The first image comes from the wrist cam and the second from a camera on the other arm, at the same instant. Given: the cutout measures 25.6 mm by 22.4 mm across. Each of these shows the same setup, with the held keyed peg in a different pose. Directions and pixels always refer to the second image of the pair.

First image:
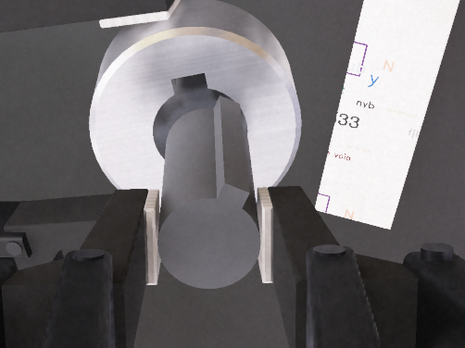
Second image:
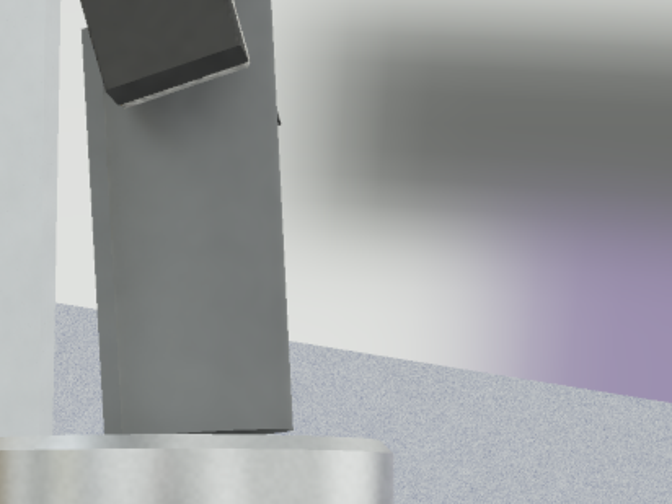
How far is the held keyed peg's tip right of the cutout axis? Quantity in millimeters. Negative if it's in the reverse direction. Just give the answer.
+3.8
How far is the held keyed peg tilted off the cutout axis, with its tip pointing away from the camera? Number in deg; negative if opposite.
0
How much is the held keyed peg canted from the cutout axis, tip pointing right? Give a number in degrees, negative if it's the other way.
+3
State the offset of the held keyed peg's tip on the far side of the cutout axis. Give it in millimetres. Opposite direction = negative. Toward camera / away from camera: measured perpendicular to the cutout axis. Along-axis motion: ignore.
+1.0
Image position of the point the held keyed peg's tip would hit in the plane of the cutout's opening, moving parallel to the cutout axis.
(207,442)
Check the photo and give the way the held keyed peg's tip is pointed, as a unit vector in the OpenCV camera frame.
[0.05, 1.00, 0.05]

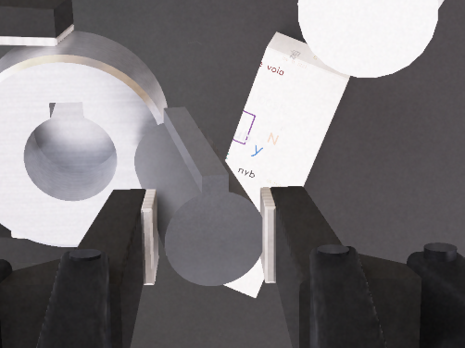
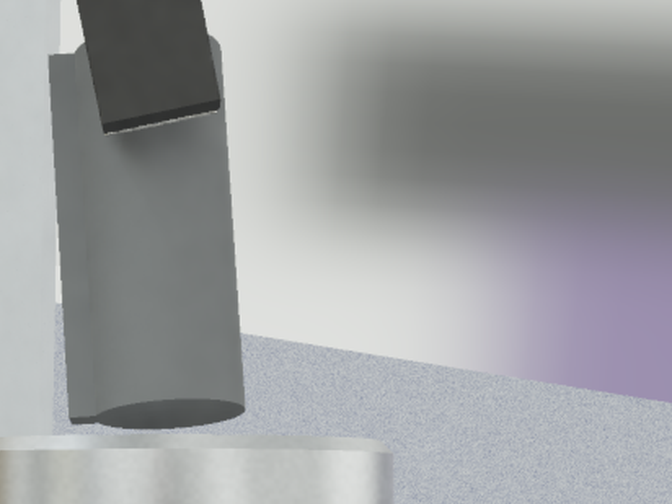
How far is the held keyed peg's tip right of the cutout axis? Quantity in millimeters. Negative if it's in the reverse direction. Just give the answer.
-0.6
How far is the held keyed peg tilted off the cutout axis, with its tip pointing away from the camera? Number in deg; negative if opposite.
-8
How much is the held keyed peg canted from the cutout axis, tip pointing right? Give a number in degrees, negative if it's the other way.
+4
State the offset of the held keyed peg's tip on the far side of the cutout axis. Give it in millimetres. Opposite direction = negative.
+25.2
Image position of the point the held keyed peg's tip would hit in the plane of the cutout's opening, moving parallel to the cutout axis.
(170,448)
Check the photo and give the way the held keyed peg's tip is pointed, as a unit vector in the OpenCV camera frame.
[0.06, 0.99, -0.09]
